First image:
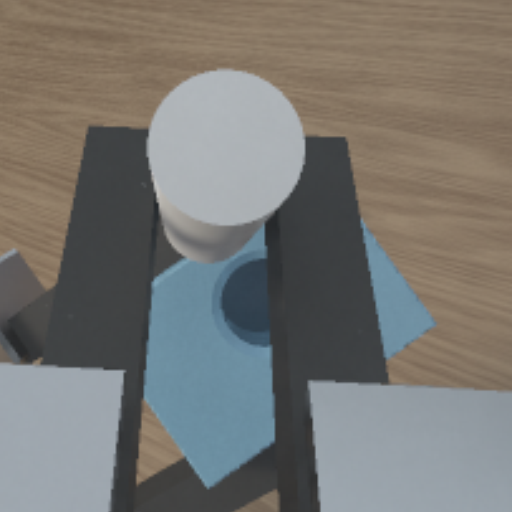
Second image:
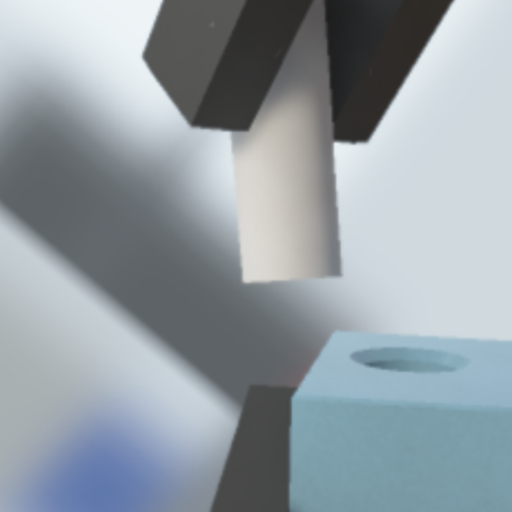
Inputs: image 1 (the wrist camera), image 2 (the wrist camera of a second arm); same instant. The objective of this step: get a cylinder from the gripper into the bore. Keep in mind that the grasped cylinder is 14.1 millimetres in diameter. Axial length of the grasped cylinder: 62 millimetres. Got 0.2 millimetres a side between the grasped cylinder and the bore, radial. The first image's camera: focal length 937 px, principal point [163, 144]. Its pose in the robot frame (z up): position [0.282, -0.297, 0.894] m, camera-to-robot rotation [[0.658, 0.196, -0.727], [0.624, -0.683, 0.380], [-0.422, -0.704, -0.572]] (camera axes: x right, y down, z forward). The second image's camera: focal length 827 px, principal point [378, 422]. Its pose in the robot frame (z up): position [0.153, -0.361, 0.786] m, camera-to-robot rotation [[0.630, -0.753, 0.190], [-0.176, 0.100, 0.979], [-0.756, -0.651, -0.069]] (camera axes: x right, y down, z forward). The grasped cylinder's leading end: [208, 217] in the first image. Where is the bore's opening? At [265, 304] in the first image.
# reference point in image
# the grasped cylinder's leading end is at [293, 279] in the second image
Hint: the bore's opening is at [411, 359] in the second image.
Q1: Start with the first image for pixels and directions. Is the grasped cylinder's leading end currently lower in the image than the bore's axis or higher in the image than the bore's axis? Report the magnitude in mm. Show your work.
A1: Tip at [208, 217], bore at [265, 304]
Gap along the axis ≈ 10.4 mm
Pushed straight in, it lands at [206, 214]
Its miss has a component of 89.0 px toward the top of the picture
Scale that way ≈ 6.09 px/mm
Offset = 89.0 / 6.09 = 14.6 mm
So: 14.6 mm higher
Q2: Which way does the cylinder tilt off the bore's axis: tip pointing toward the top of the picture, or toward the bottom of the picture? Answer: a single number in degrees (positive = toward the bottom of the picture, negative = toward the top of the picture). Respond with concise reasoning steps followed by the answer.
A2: Tip at [208, 217]
50 mm back along its center line: [220, 167]
If it were straight, that would be at [218, 237]
The difference has a component of 69.7 px toward the top of the picture
At about 9.87 px/mm, that's 69.7 / 9.87 = 7.1 mm
Its back end leans asin(7.1 / 50) = 8° that way, so its tip points toward the bottom of the picture
So: +8
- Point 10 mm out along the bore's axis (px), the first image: [270, 312]
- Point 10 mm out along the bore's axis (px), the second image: [415, 289]
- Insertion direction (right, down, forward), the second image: [-0.05, 0.96, 0.27]
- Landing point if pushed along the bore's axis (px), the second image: [291, 351]
